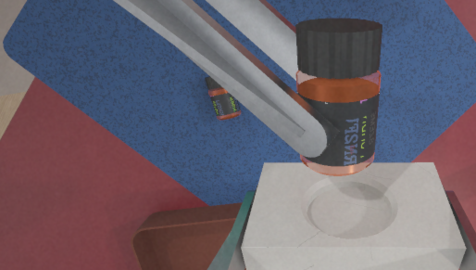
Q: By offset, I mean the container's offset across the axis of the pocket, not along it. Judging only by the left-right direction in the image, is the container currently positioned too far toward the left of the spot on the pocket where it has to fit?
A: Yes

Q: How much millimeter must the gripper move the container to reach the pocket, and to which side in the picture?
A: 5.0 mm to the right

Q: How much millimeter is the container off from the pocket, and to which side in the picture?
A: 5.0 mm to the left

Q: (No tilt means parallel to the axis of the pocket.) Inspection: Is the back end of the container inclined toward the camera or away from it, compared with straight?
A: The back end is inclined 5° away from the camera.

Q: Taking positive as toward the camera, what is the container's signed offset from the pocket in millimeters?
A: -4.7 mm

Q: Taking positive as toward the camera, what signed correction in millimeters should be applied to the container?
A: +4.7 mm
